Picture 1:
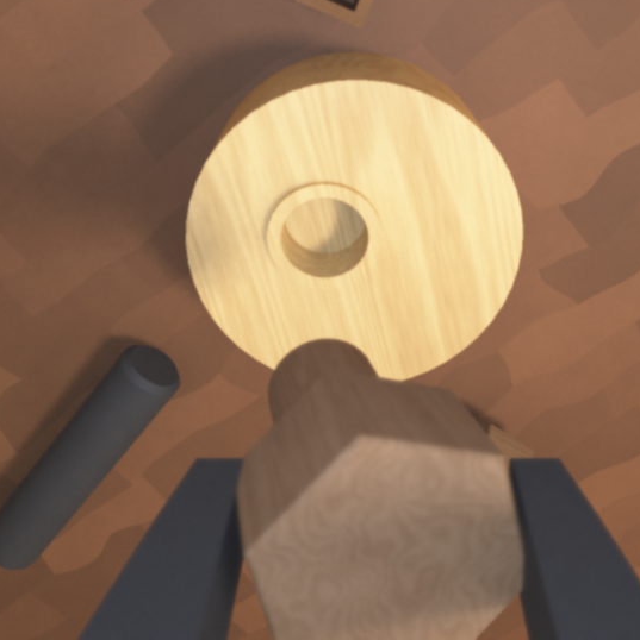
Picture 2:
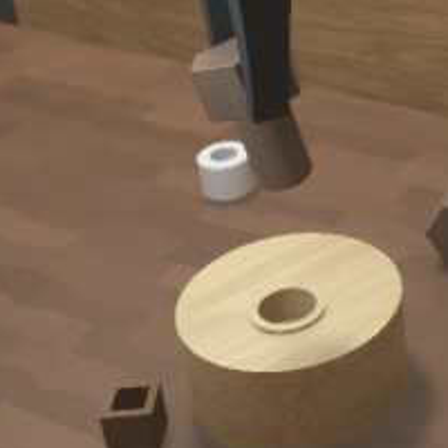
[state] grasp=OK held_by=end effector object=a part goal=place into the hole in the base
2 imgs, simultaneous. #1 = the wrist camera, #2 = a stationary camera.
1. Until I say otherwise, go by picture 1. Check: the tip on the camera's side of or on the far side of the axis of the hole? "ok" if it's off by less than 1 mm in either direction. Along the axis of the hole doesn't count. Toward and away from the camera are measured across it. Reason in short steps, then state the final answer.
Picture 1: tip at (321, 385), hole at (324, 238)
Picture 2: tip at (287, 180), hole at (287, 305)
Let g be the gap along the axis, d the offset away from picture 1's camera, and s the offset to the right in picture 1
s ≈ 0.3 mm
In picture 1 it looks 27.5 mm out along the axis: 0.41 g + 0.91 d = 27.5
In picture 2 it looks 43.7 mm out along the axis: 0.8 g + 0.11 d + 0.59 s = 43.7
Solving: g = 53.6 mm, d = 6.1 mm
=> far side
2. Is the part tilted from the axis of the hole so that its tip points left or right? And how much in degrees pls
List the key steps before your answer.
Tip at (321, 385)
50 mm back along its center line: (392, 559)
If it were straight, that would be at (312, 624)
The difference has a component of 76.7 px right
At about 8.13 px/mm, that's 76.7 / 8.13 = 9.4 mm
Its back end leans asin(9.4 / 50) = 11° that way, so its tip points left
=> 11° left
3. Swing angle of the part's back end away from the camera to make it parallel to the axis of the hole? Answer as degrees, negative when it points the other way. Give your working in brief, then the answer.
Tip at (321, 385)
50 mm back along its center line: (392, 559)
If it were straight, that would be at (312, 624)
The difference has a component of 53.4 px towards the camera
At about 5.99 px/mm, that's 53.4 / 5.99 = 8.9 mm
Its back end leans asin(8.9 / 50) = 10° that way, so its tip points away from the camera
=> 10
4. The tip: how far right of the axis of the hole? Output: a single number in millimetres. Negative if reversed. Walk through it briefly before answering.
Tip at (321, 385), hole at (324, 238)
Gap along the axis ≈ 53.3 mm
Pushed straight in, it lands at (325, 261)
Its miss has a component of 1.2 px right
Scale that way ≈ 3.97 px/mm
Offset = 1.2 / 3.97 = 0.3 mm
=> 0.3
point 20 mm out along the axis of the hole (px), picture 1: (323, 274)
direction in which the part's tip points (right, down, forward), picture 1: [-0.25, -0.20, 0.95]
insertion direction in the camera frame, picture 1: [-0.05, -0.37, 0.93]
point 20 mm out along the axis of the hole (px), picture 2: (281, 261)
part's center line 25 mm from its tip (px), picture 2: (264, 118)
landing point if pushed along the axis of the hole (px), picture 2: (303, 300)
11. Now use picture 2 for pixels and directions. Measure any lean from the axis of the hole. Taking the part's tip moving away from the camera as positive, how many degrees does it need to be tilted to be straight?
9°
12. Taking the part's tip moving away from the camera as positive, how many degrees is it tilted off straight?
-9°
